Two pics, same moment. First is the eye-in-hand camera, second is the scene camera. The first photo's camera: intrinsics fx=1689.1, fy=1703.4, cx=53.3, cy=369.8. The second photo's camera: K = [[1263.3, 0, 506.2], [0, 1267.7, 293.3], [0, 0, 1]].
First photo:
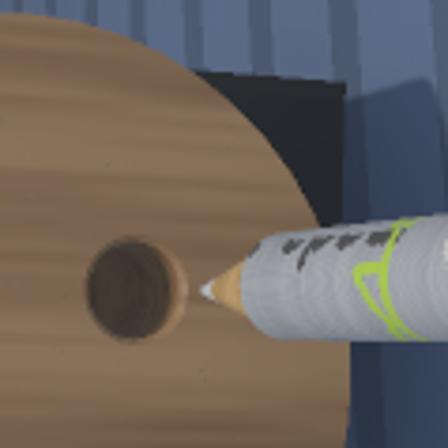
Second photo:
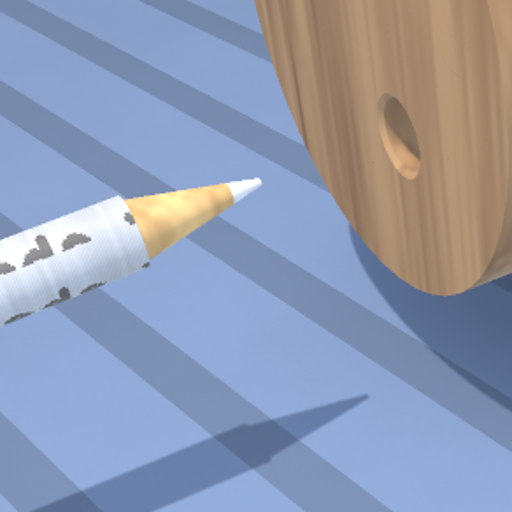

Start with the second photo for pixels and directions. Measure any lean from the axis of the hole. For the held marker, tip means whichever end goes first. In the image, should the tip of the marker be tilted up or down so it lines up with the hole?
down

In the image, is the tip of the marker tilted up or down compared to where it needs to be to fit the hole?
up

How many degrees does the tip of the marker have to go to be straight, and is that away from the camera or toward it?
2°, away from the camera

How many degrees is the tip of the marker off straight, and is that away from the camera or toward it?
2°, toward the camera

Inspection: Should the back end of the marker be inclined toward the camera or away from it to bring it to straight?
The back end should be inclined 2° toward the camera.

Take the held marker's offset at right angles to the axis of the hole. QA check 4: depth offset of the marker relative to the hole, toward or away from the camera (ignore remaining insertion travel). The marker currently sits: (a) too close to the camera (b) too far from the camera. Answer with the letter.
b

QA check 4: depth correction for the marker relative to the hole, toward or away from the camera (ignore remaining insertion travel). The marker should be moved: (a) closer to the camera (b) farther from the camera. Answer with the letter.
a

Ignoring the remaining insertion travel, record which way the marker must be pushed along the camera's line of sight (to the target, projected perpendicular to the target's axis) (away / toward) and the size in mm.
Toward, 0.9 mm
